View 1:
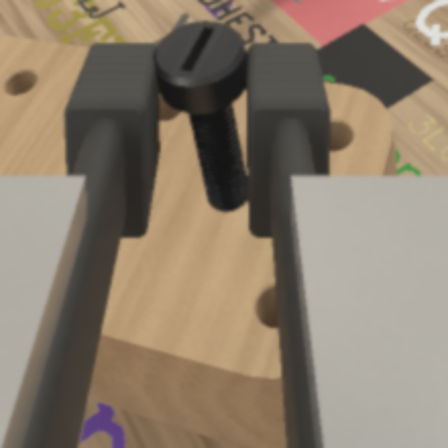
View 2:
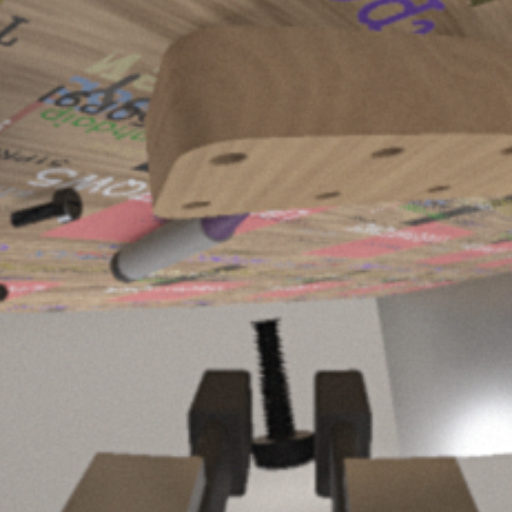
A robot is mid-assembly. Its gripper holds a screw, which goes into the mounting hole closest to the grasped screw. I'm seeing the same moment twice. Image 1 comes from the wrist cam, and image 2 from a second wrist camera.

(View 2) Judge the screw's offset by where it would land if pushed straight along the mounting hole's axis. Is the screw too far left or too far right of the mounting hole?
right
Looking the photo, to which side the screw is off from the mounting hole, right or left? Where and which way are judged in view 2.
Right
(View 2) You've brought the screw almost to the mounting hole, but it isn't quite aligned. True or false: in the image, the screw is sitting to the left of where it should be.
False
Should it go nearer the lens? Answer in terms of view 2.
No
